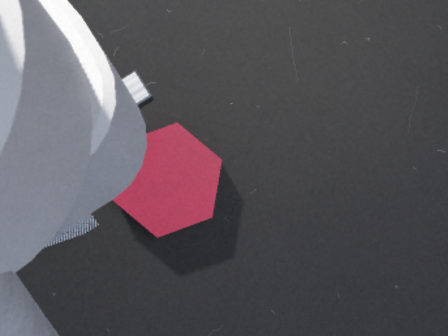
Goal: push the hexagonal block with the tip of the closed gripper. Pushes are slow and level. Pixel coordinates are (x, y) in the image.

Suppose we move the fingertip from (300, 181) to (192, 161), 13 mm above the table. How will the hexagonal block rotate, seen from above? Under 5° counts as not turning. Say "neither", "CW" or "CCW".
CCW

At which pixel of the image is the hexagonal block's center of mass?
(167, 179)
